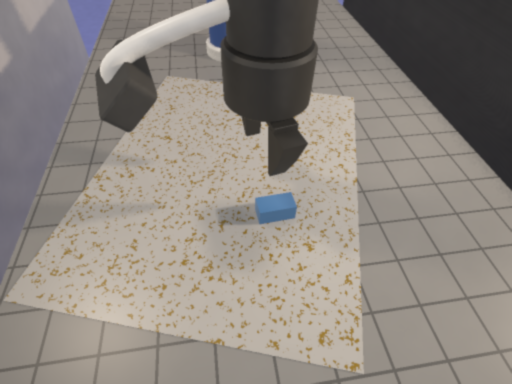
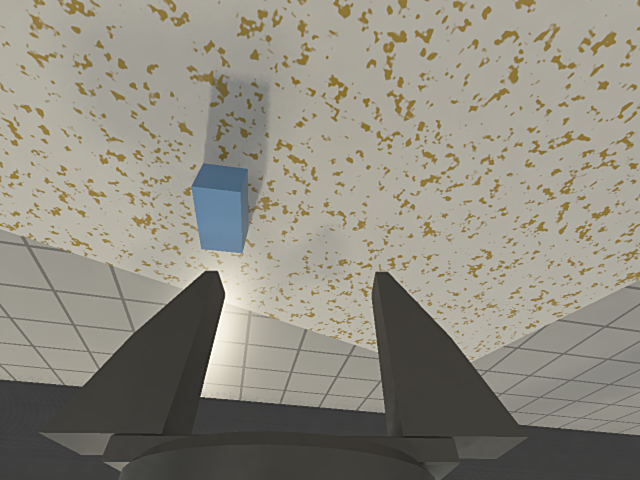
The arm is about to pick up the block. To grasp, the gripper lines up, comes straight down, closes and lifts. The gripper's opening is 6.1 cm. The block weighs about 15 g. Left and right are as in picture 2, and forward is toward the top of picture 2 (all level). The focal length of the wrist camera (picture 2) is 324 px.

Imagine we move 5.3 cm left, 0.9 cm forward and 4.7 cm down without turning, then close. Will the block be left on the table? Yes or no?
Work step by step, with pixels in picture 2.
Open fingertips: (132, 194) and (257, 194)
Their height above the table: 0.8 cm
Way in: clear.
The fingers overlap it by 1.2 cm from their tips.
Width at the pads: 2.2 cm
Once gripped, the pads press on it head-on.
Weight: about 15 g
Center of mass: (223, 210), 0.8 cm horizontally from the middle of where it's gripped
The pads can hold that.
Answer: No

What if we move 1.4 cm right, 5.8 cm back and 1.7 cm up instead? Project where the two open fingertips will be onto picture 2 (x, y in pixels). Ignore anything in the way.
(267, 383) and (392, 384)

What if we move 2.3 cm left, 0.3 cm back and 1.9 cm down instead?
(183, 252) and (317, 253)

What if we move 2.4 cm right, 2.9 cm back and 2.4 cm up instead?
(280, 373) and (429, 374)

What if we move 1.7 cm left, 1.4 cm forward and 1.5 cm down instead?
(180, 232) and (330, 232)

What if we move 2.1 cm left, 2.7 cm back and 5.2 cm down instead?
(216, 241) and (321, 241)

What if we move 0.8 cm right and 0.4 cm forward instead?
(239, 276) and (393, 277)

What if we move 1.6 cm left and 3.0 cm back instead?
(200, 322) and (330, 323)

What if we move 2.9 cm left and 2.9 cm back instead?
(173, 321) and (304, 322)
